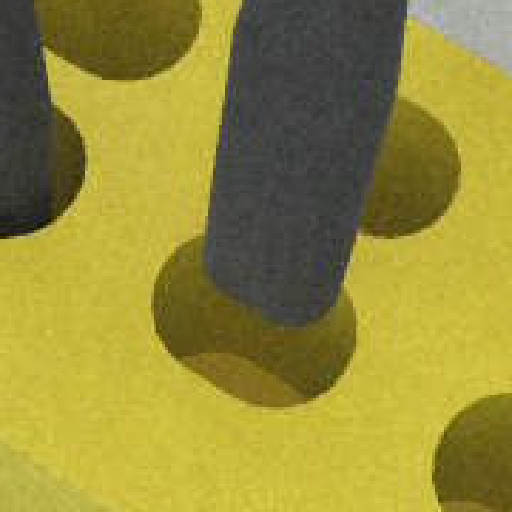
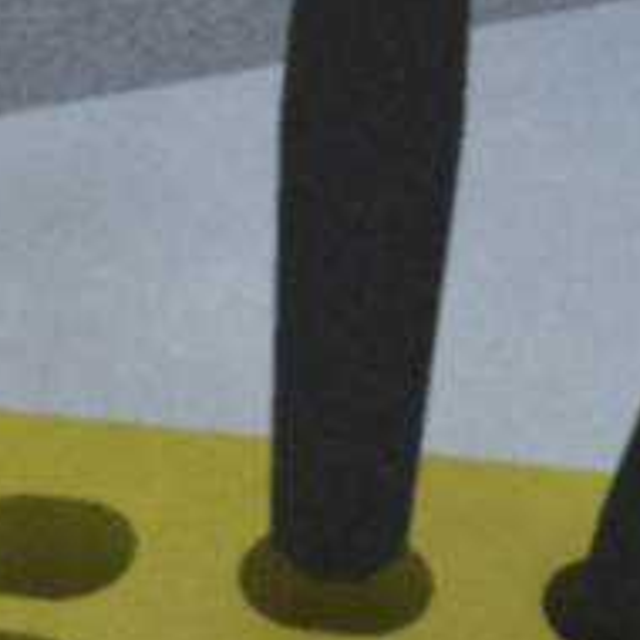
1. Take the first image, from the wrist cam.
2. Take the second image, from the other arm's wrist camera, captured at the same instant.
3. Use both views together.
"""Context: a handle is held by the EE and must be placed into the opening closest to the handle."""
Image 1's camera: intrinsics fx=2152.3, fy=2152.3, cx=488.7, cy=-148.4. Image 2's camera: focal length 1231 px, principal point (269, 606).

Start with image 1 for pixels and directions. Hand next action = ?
It's lined up and straight, so push it straight in.
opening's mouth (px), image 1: (254, 315)
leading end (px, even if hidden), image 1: (268, 283)
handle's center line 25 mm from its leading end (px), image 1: (291, 174)
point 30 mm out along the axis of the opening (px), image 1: (280, 187)
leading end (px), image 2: (336, 562)
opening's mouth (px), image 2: (335, 578)
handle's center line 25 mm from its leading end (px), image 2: (352, 362)
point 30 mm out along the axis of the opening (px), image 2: (354, 342)
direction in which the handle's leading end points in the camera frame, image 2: [-0.02, 0.70, 0.72]
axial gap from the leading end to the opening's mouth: 4.2 mm
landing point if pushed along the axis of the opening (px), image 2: (334, 590)
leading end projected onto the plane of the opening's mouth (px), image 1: (265, 300)
